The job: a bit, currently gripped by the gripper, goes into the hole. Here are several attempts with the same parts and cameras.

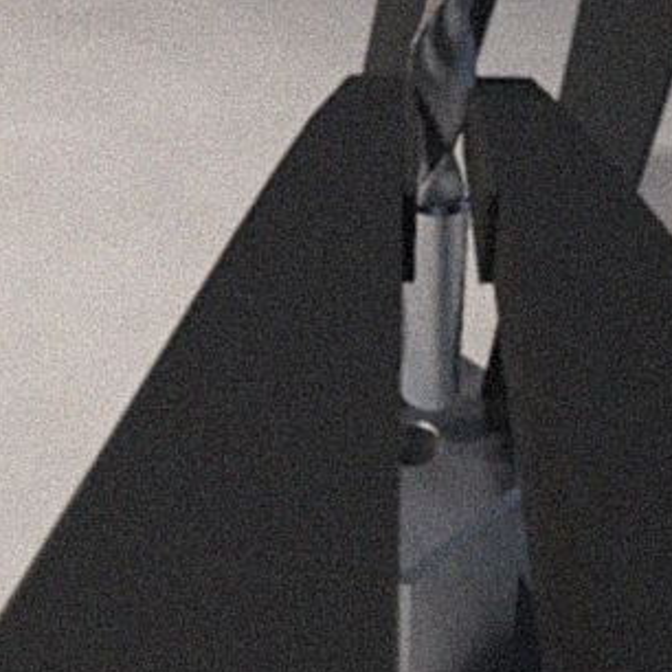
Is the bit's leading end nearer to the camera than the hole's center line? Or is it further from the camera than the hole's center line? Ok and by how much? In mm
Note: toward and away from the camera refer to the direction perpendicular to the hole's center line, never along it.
Further, 2.6 mm
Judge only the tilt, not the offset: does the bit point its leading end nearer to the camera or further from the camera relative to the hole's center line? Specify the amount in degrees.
0°
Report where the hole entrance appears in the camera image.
[411, 443]
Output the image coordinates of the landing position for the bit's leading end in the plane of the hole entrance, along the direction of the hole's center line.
[428, 434]

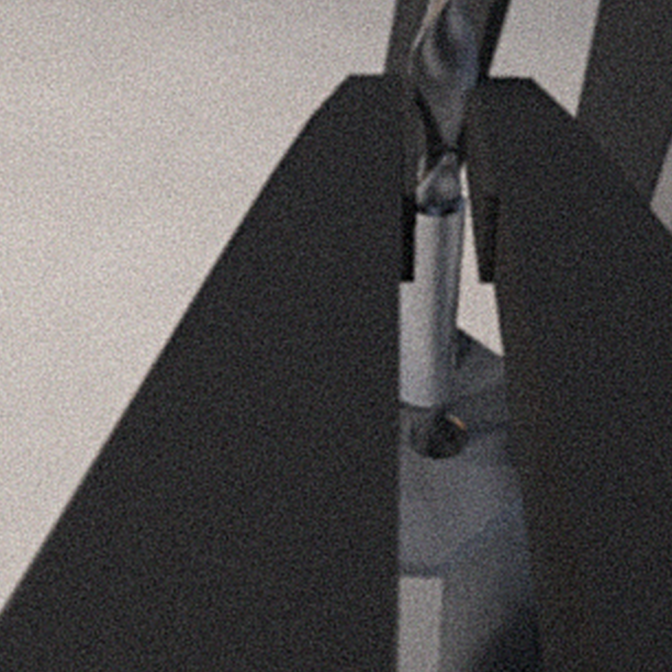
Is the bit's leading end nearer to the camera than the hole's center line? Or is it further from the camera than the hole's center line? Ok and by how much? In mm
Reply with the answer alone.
Nearer, 0.5 mm
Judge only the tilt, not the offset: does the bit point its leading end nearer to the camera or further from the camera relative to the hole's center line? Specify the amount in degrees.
Nearer, 2°
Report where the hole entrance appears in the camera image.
[438, 436]
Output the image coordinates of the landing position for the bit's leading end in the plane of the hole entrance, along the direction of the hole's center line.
[421, 437]

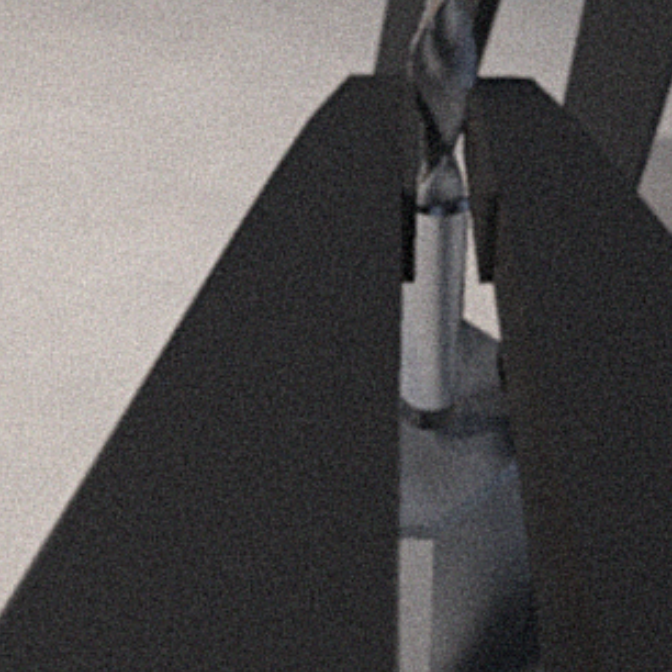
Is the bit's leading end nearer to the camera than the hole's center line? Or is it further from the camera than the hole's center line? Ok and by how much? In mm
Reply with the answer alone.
Nearer, 5.2 mm
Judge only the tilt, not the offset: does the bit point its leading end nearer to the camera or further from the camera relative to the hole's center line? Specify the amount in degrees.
0°
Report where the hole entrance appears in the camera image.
[430, 409]
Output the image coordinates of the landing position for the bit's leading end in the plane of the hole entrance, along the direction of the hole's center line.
[429, 429]

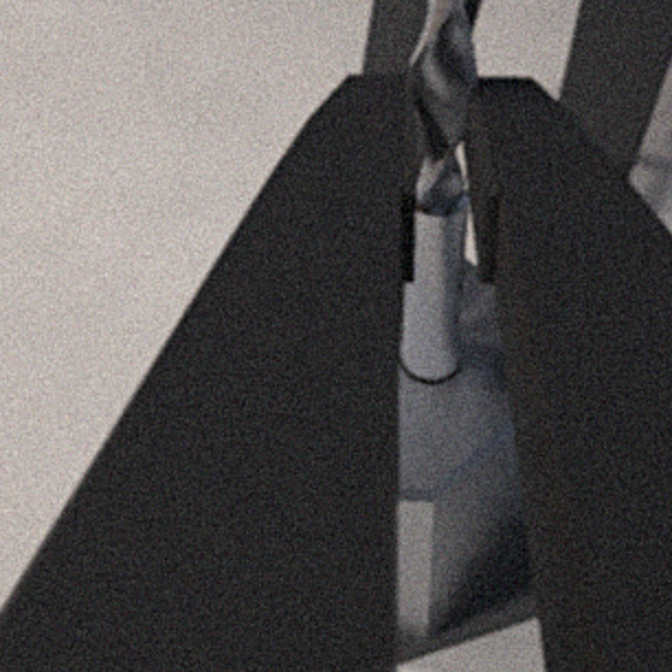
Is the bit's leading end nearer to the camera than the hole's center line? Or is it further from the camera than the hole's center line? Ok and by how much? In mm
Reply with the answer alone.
0.0 mm
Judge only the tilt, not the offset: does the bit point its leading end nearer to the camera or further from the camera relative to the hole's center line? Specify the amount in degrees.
0°
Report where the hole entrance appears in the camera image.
[430, 361]
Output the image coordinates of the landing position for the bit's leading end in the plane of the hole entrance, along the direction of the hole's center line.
[431, 361]

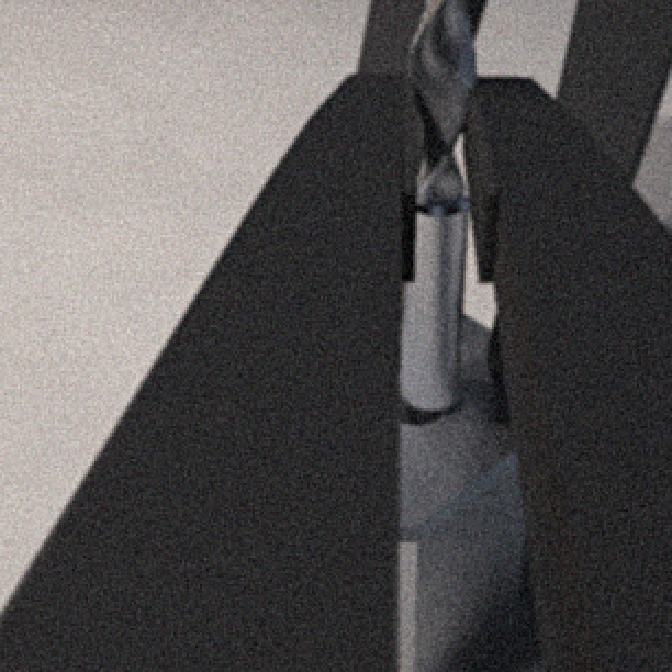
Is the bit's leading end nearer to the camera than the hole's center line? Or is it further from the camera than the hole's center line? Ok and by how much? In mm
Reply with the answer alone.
Further, 1.2 mm
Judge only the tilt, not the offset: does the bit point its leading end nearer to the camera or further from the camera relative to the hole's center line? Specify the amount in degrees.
Nearer, 1°
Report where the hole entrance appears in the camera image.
[416, 402]
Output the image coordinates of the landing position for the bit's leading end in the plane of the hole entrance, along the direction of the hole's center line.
[429, 398]

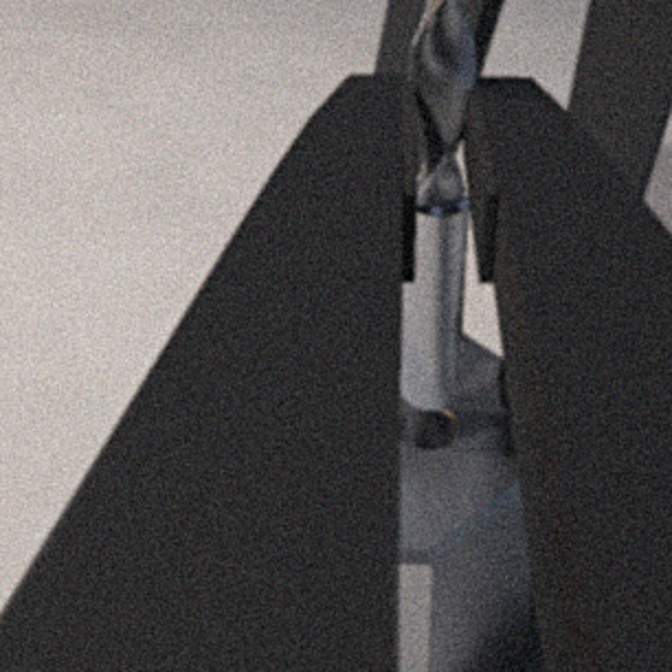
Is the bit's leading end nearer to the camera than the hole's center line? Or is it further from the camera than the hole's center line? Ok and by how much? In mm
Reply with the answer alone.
0.0 mm
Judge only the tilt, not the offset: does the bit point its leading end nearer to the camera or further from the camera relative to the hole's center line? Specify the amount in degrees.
0°
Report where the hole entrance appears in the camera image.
[428, 427]
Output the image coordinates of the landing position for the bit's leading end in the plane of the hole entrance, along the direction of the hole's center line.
[428, 427]
